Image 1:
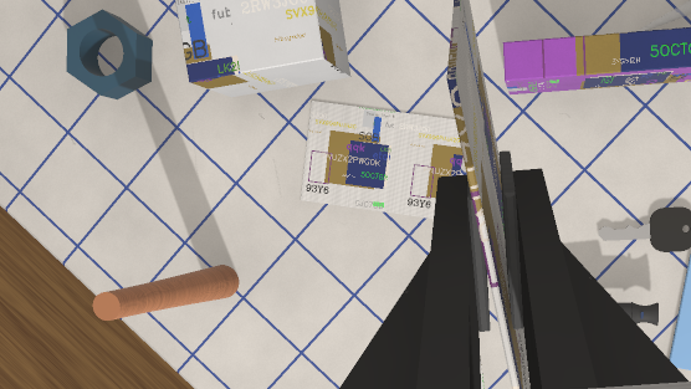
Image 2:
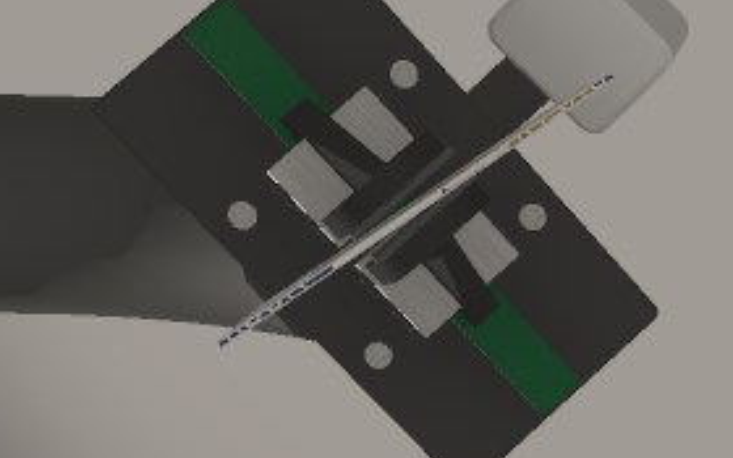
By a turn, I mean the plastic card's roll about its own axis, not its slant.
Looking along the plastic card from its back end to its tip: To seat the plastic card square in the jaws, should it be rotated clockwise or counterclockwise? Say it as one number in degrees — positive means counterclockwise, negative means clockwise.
-7

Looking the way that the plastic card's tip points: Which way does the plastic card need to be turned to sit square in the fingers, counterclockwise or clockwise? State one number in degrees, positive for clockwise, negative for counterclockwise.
7

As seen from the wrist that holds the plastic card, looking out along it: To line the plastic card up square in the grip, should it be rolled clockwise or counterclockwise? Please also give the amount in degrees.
7° clockwise
